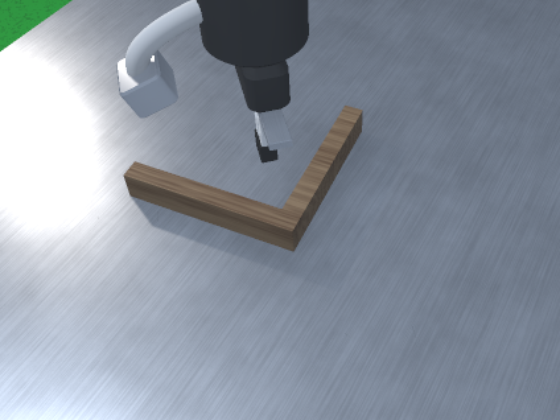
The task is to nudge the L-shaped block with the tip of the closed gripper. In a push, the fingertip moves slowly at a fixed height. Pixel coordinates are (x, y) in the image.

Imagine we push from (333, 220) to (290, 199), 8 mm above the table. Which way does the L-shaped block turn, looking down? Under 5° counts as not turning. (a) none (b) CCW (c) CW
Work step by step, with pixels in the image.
In the image, it goes mostly left.
The center of mass is at (266, 187).
The push's line passes through the center of mass.
Pushing left, through the center of mass, slides it with almost no turn.
Answer: a
